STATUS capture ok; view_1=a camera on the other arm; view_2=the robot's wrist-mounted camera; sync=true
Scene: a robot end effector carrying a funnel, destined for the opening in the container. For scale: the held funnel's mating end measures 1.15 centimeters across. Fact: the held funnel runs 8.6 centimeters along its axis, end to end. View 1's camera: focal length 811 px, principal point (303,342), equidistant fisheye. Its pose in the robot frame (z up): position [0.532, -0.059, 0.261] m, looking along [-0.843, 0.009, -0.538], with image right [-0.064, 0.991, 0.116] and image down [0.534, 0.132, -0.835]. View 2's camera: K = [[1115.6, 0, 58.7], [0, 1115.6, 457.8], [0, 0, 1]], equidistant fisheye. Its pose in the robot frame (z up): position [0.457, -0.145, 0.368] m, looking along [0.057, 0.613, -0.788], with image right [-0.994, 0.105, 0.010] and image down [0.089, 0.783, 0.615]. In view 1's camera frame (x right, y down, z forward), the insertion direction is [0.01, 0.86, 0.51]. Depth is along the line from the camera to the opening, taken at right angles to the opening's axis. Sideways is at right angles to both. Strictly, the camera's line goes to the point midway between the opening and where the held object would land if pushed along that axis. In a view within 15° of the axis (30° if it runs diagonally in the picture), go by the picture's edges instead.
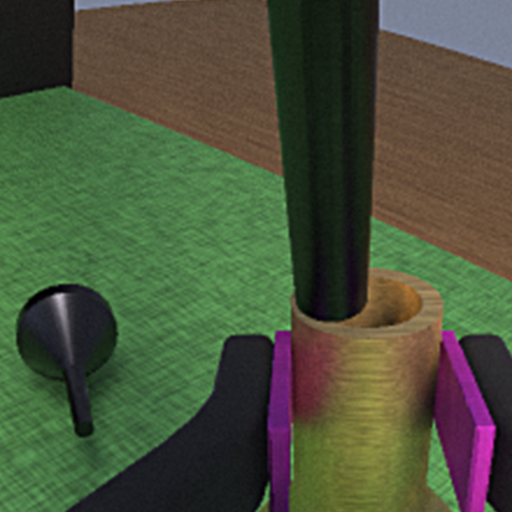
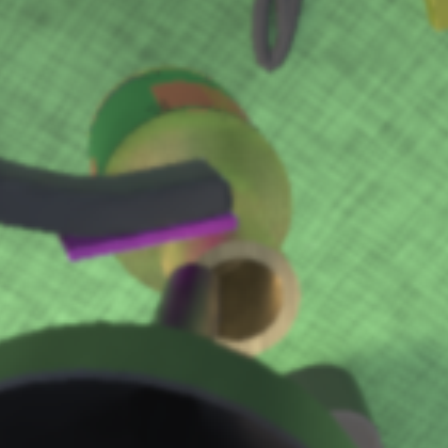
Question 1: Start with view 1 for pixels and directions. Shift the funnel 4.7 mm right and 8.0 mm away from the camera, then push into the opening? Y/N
No. Swing the funnel's back end 13 deg away from the camera, pivoting on its tip. Then make that move, and slide it straight in.
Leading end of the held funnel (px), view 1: (331,298)
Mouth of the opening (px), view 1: (366,300)
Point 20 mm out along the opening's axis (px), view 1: (370,161)
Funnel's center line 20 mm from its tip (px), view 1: (327,161)
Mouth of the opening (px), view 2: (238,300)
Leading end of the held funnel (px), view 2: (193,289)
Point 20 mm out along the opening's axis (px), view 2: (260,351)
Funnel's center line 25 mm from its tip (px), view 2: (177,354)
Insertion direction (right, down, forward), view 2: [-0.02, -0.51, 0.86]
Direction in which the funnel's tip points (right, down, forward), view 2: [0.20, -0.50, 0.84]
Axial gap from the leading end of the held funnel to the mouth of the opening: 4.4 mm
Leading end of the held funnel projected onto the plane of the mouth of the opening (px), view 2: (189,279)
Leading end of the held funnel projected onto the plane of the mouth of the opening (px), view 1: (331,328)
